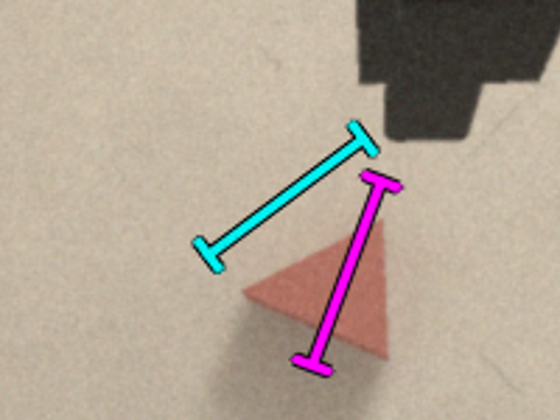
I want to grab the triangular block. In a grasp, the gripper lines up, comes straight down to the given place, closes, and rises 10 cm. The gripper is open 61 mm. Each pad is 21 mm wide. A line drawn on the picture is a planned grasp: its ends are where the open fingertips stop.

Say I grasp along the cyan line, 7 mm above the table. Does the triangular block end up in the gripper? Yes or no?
No
